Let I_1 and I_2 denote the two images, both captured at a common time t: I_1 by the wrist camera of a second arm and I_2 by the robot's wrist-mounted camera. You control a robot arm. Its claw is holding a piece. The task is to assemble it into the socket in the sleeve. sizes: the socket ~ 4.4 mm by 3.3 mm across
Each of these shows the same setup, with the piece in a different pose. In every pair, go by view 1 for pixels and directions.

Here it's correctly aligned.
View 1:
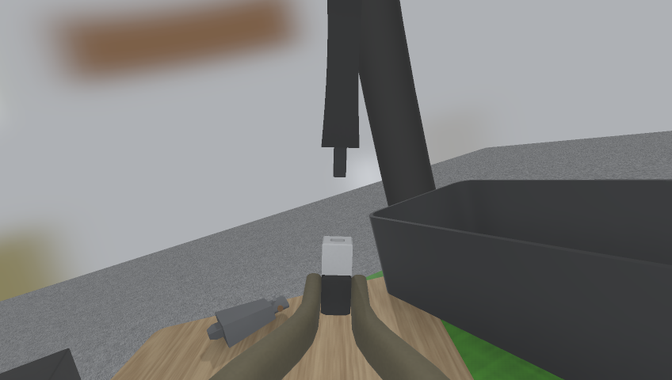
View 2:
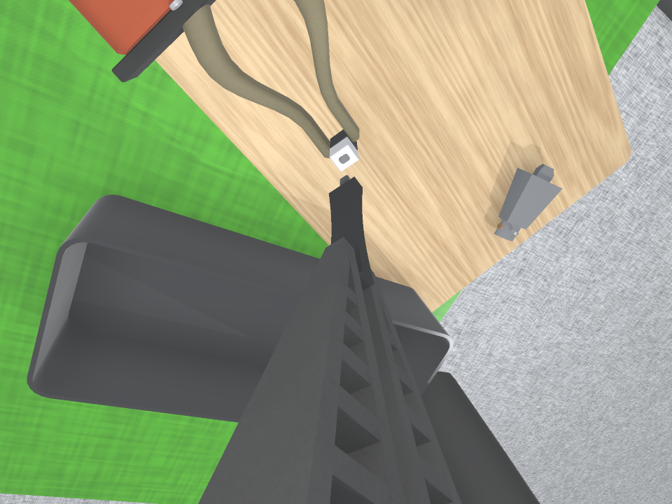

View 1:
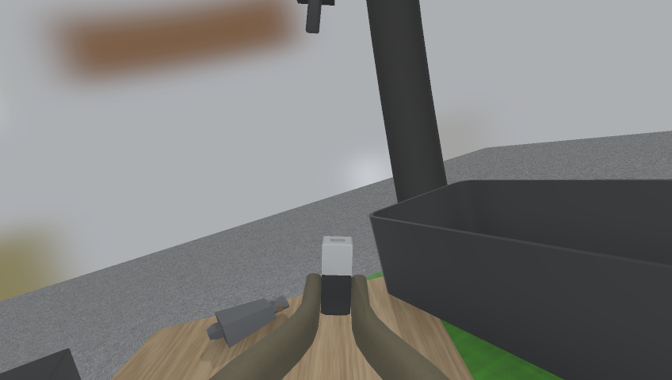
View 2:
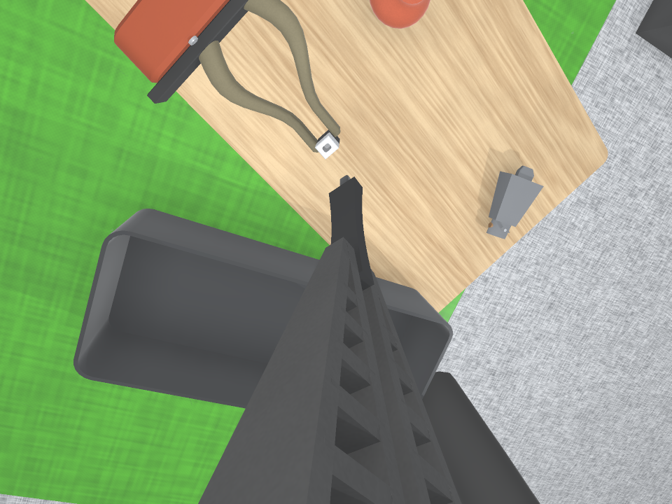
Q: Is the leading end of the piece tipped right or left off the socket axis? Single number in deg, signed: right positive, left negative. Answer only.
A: -4
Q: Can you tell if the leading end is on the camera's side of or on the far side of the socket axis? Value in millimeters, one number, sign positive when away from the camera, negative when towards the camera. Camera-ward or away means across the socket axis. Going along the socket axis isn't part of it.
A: 5.5
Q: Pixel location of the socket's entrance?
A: (337, 239)
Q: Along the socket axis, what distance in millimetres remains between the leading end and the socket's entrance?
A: 61.8 mm

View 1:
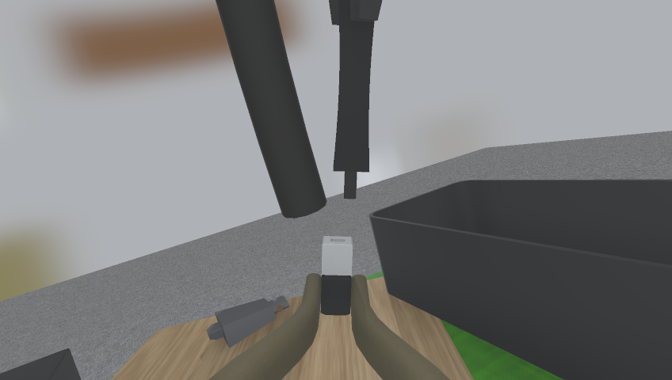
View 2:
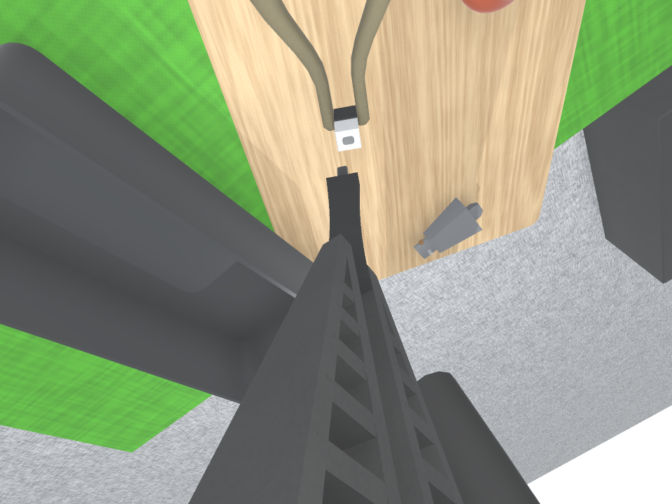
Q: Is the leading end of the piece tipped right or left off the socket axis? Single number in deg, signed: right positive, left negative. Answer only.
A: 0
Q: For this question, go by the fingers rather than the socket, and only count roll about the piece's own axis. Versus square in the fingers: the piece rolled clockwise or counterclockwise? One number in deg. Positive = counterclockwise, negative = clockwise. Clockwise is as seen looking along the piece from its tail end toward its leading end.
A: -25
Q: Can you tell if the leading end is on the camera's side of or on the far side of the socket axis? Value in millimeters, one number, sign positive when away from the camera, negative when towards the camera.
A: 4.8
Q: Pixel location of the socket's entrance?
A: (337, 239)
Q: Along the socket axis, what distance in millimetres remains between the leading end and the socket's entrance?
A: 12.4 mm
